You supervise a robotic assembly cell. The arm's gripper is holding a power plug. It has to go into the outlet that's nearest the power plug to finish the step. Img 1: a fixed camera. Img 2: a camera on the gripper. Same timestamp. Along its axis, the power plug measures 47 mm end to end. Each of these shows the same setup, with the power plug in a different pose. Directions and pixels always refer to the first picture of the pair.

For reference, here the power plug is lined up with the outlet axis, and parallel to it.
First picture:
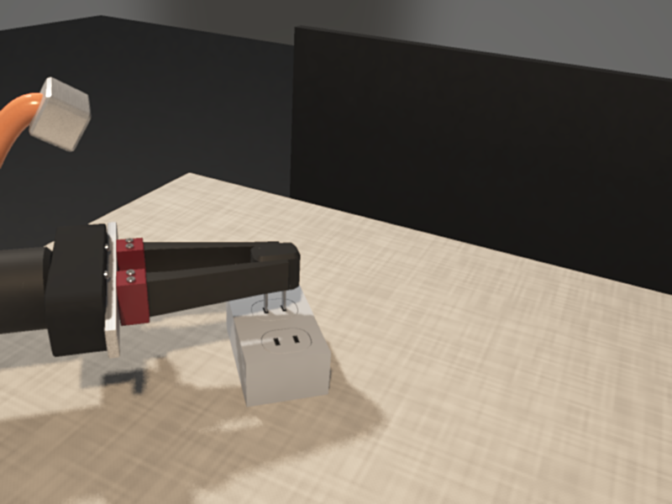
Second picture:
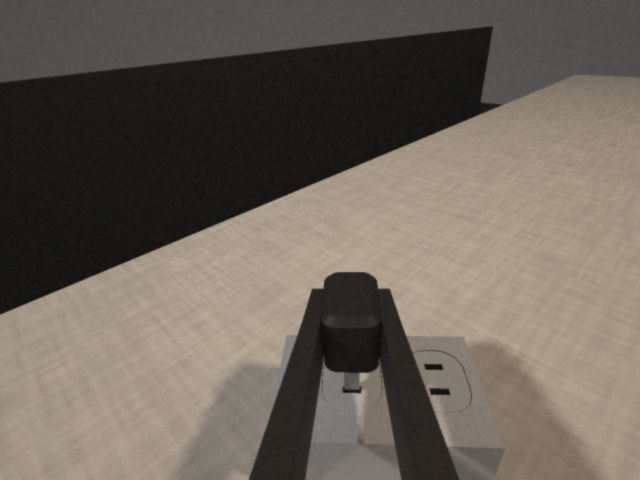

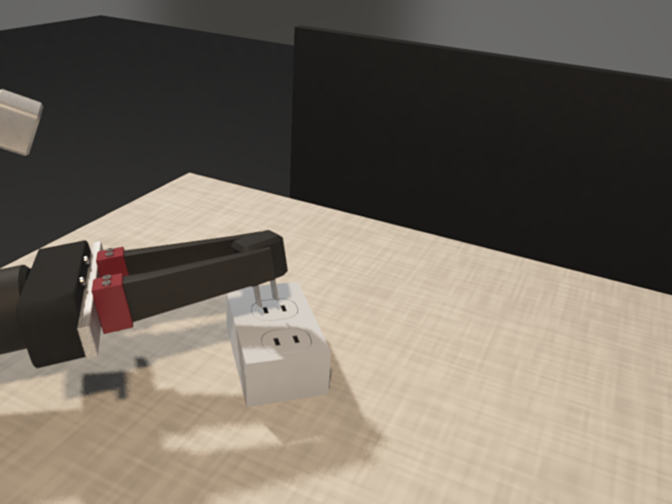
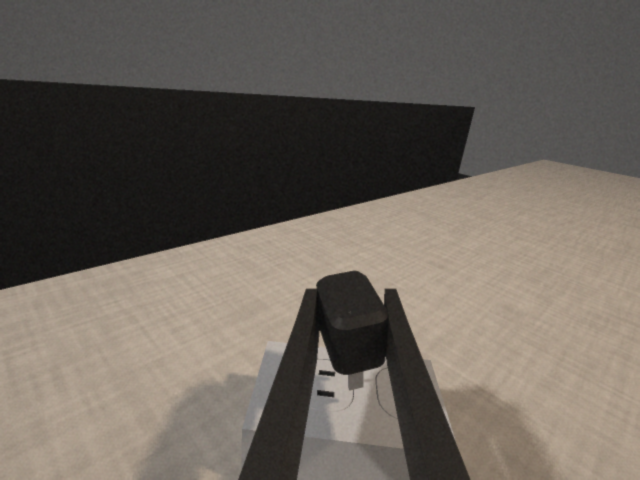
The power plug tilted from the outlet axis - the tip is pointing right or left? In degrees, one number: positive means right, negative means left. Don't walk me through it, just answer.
9

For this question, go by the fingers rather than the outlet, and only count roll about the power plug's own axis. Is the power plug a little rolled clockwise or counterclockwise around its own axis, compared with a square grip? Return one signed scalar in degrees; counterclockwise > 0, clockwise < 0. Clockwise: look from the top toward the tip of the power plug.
18

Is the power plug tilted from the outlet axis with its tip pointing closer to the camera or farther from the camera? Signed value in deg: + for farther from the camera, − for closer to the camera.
-6

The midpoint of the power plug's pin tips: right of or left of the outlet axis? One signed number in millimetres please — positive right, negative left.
-4.9

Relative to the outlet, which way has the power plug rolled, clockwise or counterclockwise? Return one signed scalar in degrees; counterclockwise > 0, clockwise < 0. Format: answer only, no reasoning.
18

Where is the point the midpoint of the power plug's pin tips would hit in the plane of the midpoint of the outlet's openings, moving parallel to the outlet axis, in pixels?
[267, 318]

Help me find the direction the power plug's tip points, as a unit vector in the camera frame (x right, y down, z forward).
[0.11, 0.92, 0.39]

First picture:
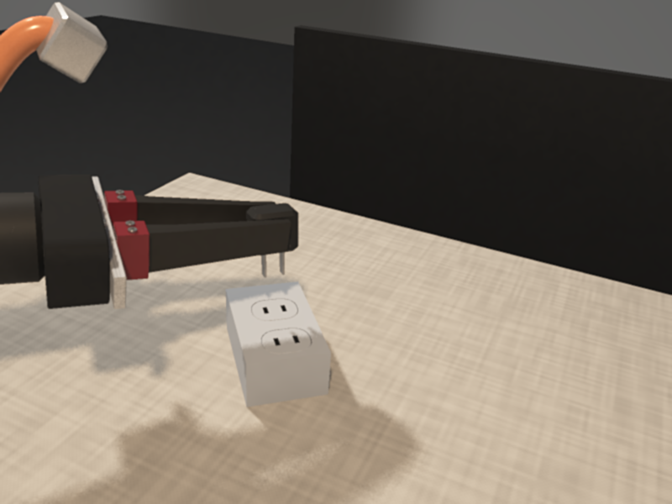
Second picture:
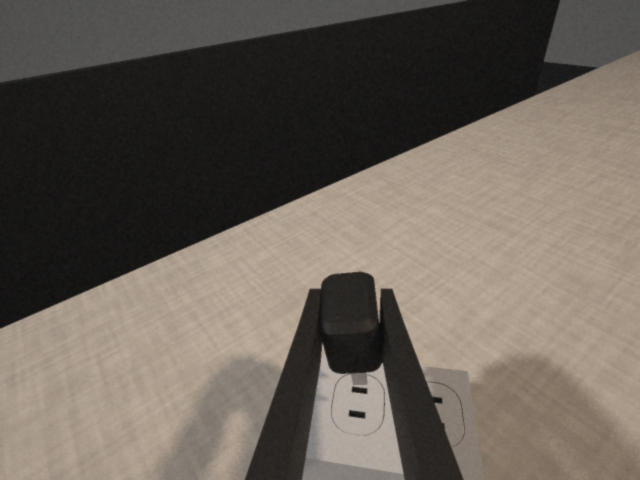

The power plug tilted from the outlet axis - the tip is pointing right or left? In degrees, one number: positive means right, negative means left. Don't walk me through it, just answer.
1

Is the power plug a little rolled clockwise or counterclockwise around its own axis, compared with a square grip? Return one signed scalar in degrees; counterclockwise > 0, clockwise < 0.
0

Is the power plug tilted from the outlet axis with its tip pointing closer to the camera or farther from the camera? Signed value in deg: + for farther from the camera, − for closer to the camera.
-6

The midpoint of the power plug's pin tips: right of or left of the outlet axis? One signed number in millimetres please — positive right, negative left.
-1.4

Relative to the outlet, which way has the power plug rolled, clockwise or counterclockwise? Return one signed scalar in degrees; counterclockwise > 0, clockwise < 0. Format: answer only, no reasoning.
7

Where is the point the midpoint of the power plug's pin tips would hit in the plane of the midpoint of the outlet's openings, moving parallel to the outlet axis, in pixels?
[272, 310]

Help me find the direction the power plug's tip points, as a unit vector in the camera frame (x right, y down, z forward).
[-0.03, 0.92, 0.39]
